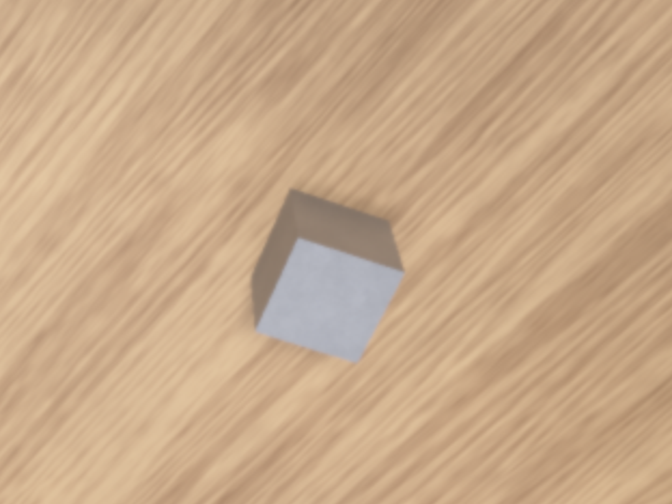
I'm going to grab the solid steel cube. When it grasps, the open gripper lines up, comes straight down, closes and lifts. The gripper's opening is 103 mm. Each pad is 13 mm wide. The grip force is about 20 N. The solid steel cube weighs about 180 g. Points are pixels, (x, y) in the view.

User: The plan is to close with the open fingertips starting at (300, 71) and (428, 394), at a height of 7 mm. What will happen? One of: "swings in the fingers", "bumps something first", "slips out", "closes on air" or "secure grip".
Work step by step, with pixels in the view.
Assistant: Way in: clear.
The fingers overlap it by 21 mm from their tips.
They meet a corner or a slope.
That's too steep for friction to hold.
Answer: slips out
